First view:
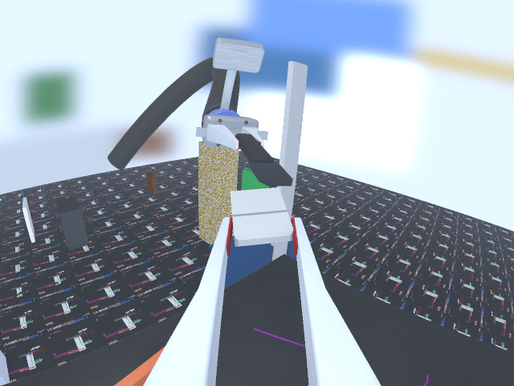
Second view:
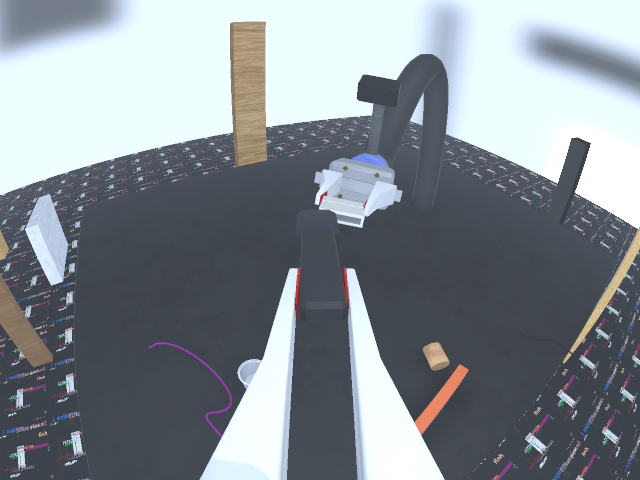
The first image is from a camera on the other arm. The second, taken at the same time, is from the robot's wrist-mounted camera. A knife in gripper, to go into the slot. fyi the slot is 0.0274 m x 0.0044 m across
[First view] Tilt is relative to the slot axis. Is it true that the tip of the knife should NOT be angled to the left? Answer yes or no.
no
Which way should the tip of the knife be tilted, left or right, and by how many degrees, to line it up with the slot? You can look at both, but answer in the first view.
Left, 10 degrees
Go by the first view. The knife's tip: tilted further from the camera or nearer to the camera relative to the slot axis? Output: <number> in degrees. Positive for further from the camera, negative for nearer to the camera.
-3
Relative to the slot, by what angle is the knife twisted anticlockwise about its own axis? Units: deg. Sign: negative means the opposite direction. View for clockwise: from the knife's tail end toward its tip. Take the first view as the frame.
10
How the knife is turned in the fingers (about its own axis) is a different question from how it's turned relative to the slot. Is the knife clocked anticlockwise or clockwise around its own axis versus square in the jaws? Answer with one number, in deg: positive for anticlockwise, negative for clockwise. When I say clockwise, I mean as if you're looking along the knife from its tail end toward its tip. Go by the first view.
0
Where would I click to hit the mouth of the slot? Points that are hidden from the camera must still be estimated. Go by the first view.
[254, 194]
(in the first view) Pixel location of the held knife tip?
[280, 185]
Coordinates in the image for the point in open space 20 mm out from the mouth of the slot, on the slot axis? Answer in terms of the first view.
[251, 177]
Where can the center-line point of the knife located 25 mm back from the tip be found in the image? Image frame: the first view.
[268, 170]
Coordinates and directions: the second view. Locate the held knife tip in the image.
[315, 210]
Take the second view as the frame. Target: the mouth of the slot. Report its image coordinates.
[340, 217]
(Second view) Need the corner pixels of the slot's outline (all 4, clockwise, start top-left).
[321, 210], [361, 218], [360, 224], [320, 217]
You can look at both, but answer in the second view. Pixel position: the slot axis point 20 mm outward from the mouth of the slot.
[339, 226]
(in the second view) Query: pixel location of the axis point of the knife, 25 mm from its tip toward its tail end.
[317, 225]
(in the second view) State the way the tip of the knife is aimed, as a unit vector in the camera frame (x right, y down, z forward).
[-0.06, -0.43, 0.90]
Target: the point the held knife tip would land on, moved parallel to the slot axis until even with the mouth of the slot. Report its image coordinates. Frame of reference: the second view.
[316, 208]
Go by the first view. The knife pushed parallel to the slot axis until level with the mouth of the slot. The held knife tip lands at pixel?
[281, 188]
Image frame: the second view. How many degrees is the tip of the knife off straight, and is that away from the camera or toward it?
5°, toward the camera
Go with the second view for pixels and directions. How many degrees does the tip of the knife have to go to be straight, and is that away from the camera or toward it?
5°, away from the camera
